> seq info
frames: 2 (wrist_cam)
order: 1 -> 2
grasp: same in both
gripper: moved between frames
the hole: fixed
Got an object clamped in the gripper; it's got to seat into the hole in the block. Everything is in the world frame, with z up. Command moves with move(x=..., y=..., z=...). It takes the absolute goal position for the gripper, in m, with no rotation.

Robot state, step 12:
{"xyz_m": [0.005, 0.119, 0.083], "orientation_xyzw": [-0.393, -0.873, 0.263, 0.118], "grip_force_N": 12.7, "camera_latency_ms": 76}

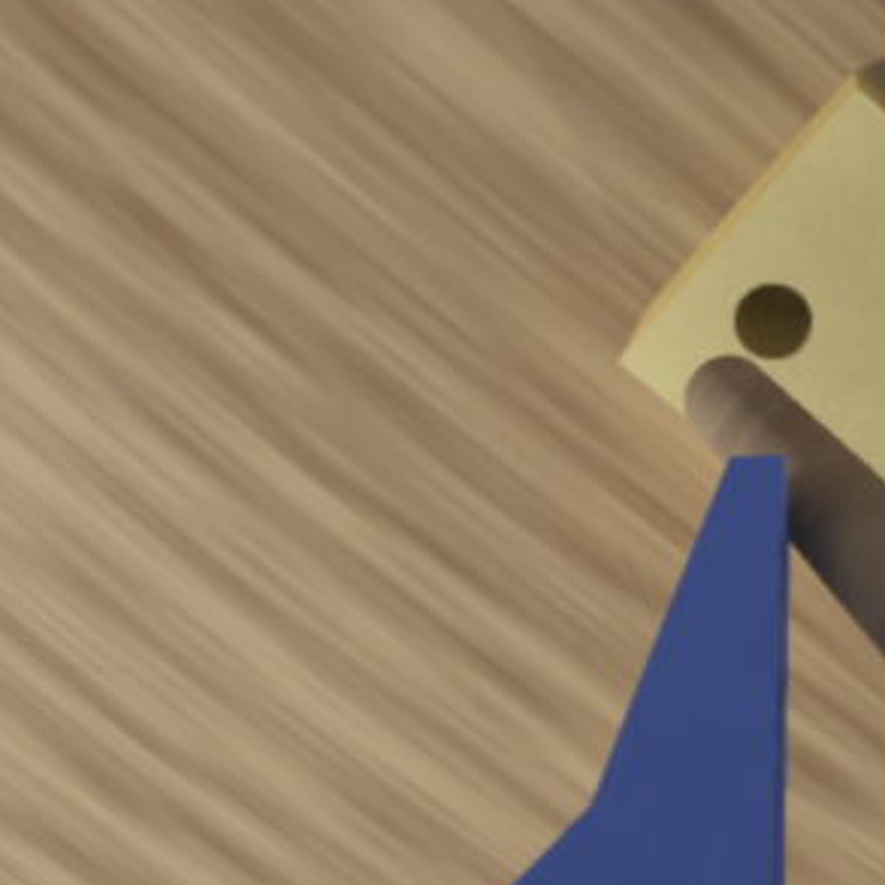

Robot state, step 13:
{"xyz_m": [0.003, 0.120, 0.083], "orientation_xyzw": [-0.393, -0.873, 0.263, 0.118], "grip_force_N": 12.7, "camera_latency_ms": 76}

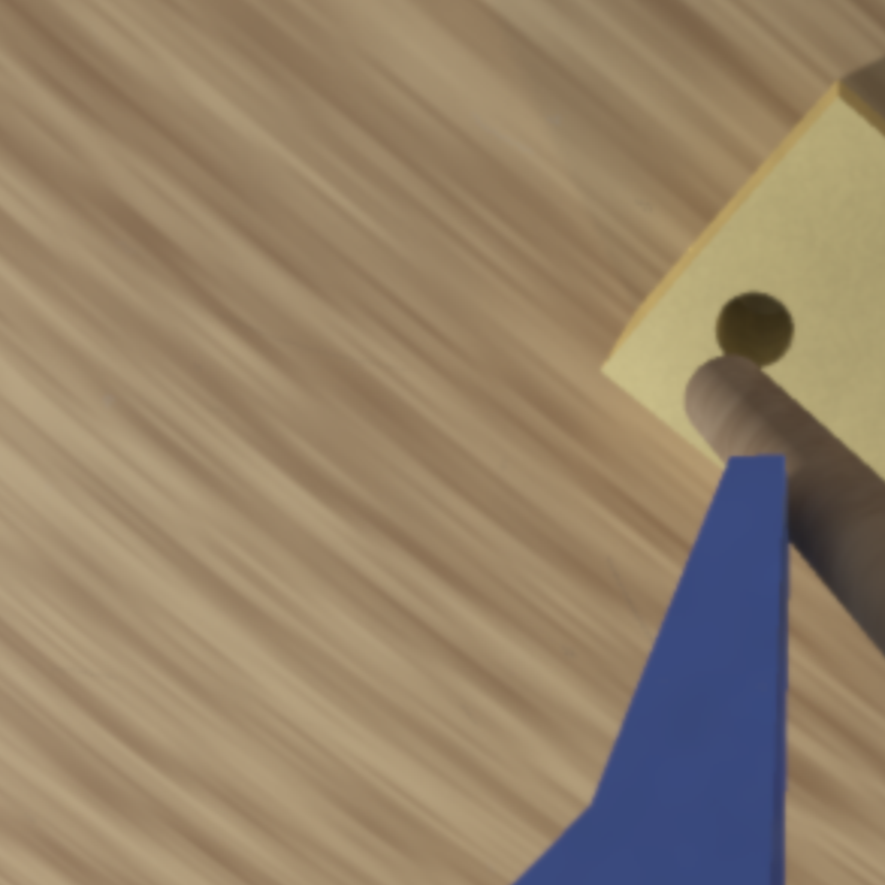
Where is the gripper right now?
[0.003, 0.120, 0.083]

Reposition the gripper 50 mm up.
move(x=0.003, y=0.120, z=0.133)
